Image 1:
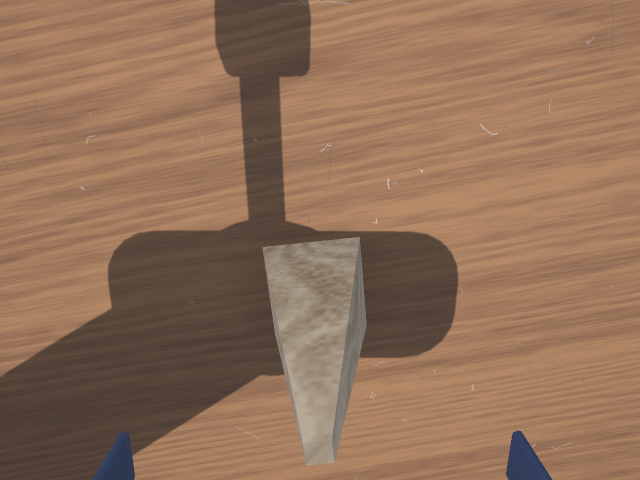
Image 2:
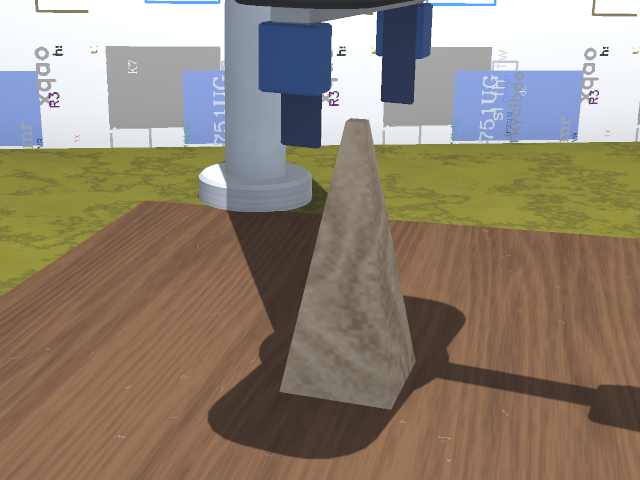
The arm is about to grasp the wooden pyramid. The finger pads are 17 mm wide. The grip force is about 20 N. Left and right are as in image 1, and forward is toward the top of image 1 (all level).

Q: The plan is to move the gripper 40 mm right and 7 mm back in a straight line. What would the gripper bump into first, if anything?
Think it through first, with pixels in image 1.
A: Path of the gripper's tip: [321, 453] to [456, 470]
Height above the table: 123 mm to 123 mm
Nothing is in the way.
Answer: Nothing
